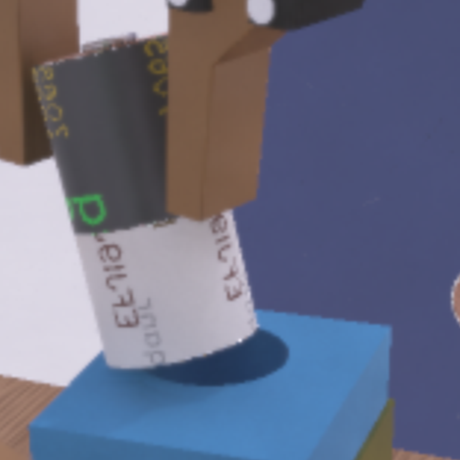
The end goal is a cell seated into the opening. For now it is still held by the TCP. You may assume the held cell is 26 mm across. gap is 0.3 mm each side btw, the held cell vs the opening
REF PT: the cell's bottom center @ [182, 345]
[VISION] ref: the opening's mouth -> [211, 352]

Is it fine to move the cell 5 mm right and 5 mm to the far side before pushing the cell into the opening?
Not yet. Tilt the cell's back end 12° right and 12° to the near side, pivoting on its bottom. Then make that move, and push it straight in.
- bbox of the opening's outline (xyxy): [134, 321, 288, 385]
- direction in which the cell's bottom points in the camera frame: [0.23, 0.94, 0.27]
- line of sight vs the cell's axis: 79°
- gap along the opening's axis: 4 mm
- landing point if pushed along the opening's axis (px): [182, 366]
